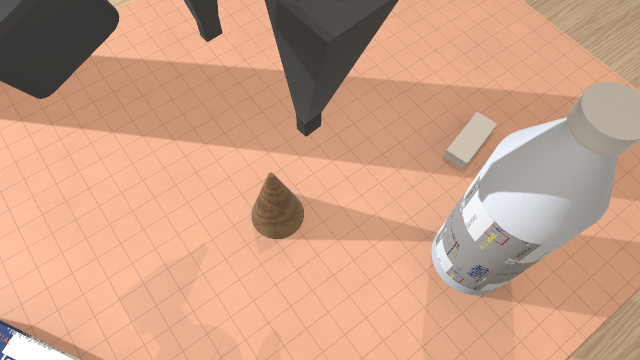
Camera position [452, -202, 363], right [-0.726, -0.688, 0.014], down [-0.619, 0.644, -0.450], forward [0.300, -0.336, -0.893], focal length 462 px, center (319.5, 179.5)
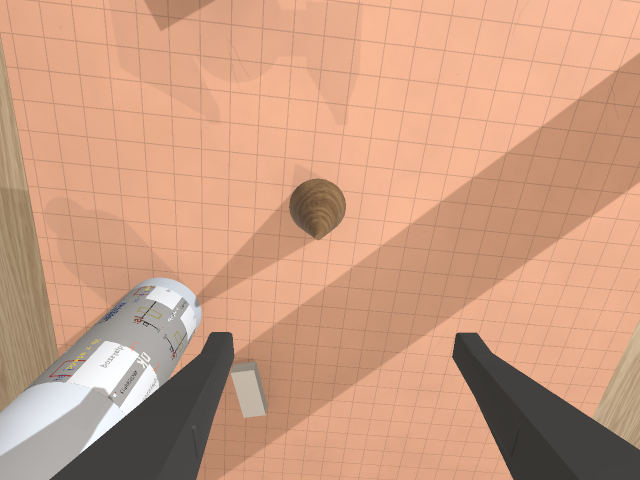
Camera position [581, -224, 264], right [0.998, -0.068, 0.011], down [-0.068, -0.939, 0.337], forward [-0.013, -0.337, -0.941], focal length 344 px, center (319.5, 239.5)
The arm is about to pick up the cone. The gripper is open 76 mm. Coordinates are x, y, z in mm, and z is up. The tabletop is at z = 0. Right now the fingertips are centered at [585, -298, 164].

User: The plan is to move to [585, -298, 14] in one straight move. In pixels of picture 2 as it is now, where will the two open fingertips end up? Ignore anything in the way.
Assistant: [278, 220] and [378, 221]

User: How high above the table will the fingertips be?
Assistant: 14 mm

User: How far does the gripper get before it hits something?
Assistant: All the way
